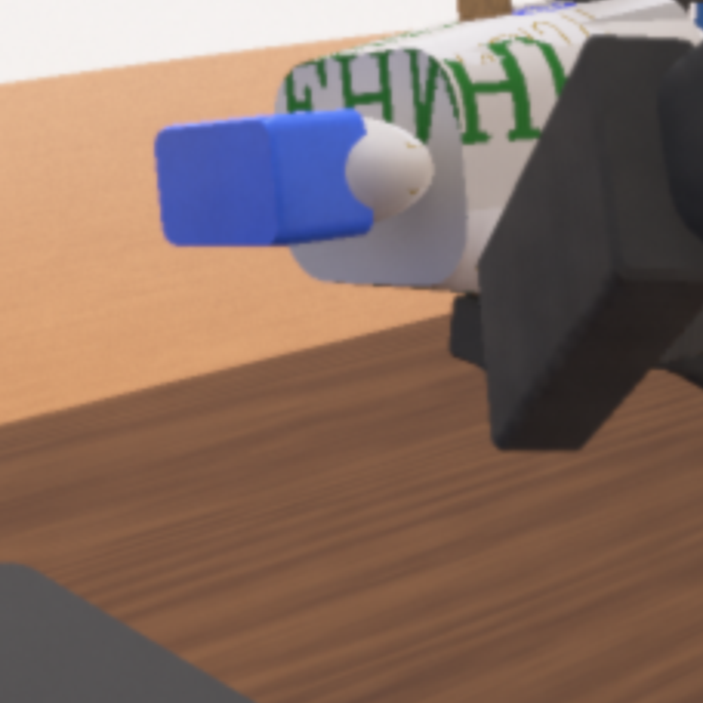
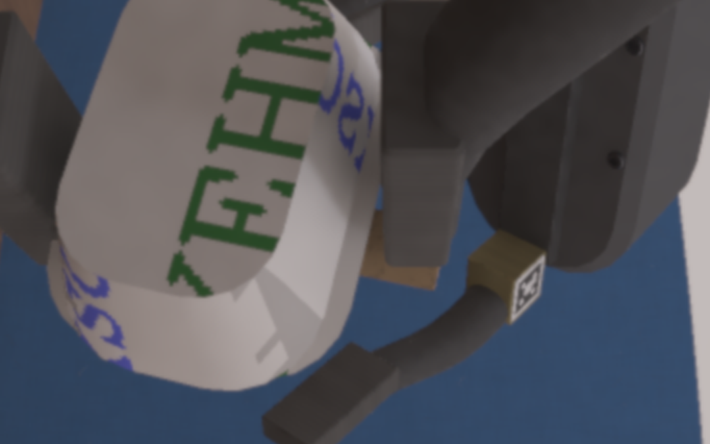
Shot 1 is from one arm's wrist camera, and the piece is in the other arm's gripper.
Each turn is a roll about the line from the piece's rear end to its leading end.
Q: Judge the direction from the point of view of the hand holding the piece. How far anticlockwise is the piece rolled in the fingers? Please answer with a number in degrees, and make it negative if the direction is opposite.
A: -12

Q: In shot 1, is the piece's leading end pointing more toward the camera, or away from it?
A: Toward

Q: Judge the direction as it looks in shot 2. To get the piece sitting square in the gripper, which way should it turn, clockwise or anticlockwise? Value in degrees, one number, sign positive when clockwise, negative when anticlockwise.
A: -12

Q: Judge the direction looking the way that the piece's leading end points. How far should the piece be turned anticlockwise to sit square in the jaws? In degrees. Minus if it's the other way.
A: 12
